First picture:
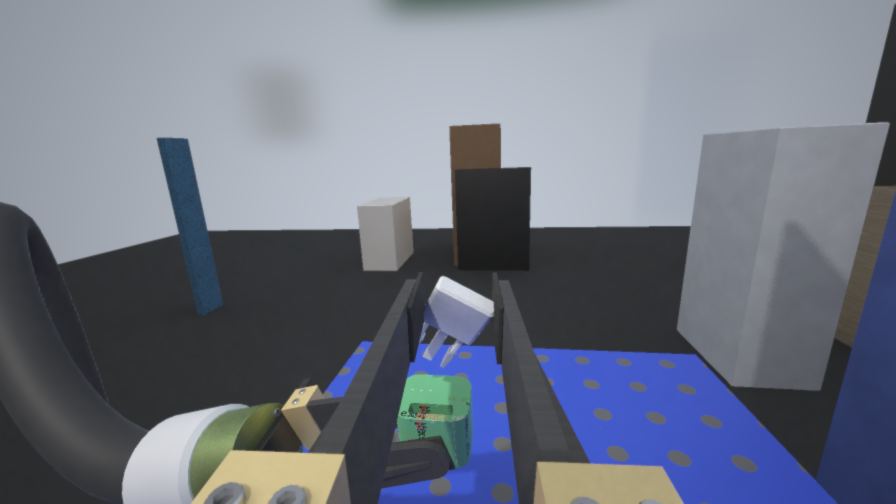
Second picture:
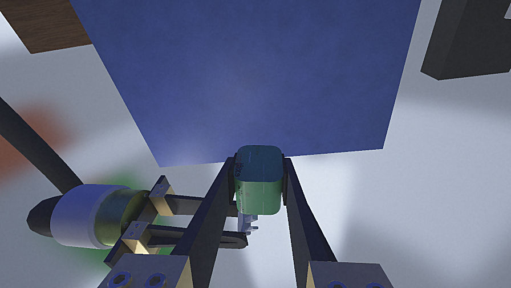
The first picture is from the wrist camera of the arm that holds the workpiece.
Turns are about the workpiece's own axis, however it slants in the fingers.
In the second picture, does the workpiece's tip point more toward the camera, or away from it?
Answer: toward
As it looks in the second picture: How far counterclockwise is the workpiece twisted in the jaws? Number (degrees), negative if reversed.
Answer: 17
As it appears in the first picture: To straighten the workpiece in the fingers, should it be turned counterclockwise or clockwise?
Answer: counterclockwise
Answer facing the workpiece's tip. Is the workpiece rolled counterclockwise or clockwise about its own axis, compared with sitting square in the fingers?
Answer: counterclockwise
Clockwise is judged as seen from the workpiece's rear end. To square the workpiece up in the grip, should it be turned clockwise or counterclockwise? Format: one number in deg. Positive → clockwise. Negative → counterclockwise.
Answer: -17
